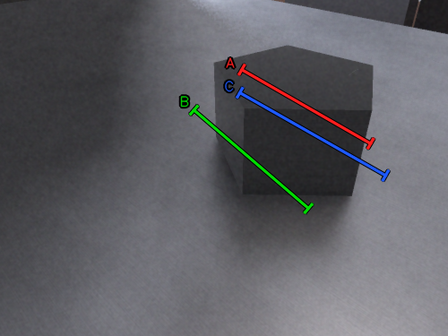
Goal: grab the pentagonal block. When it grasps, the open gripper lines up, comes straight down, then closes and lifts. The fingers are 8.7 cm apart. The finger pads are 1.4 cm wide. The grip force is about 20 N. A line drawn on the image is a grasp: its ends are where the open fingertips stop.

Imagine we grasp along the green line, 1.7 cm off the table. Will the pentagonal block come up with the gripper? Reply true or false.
false
